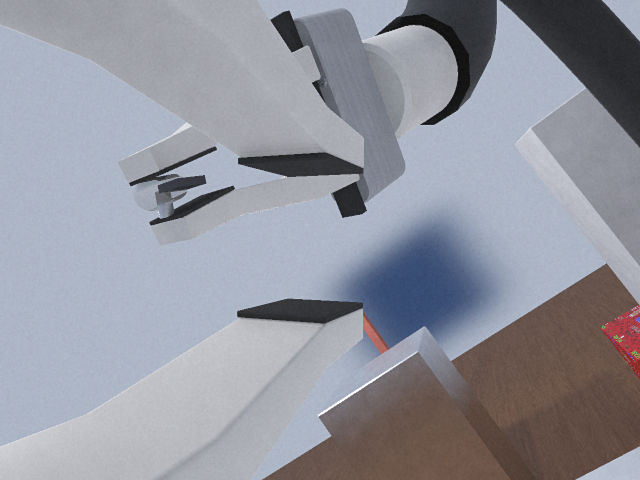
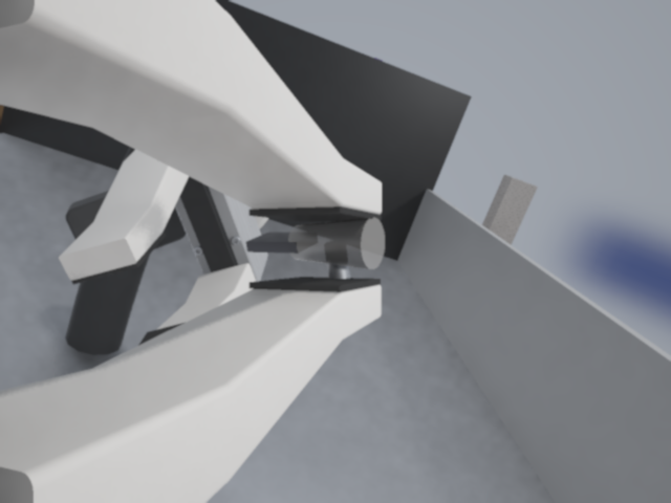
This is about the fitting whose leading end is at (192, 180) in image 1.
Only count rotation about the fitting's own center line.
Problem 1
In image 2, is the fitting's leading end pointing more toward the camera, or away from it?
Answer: away
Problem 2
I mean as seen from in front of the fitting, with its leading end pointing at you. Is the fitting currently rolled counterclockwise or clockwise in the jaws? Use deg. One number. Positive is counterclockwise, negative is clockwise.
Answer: -16
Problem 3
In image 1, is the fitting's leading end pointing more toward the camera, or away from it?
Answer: toward
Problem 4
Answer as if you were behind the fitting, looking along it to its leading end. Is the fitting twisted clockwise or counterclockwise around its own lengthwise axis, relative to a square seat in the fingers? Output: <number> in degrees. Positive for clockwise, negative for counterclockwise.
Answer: -16
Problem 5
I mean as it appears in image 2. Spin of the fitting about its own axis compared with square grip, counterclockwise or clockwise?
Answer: counterclockwise
